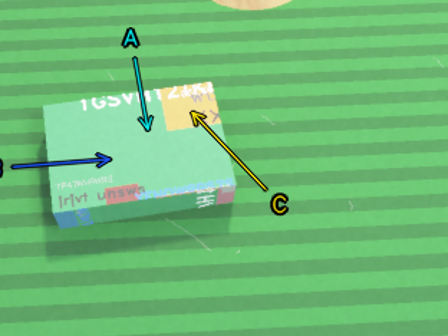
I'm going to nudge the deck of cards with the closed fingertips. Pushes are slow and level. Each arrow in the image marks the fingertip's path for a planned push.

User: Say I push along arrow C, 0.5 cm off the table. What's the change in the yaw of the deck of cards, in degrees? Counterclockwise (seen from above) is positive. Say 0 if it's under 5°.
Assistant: 18
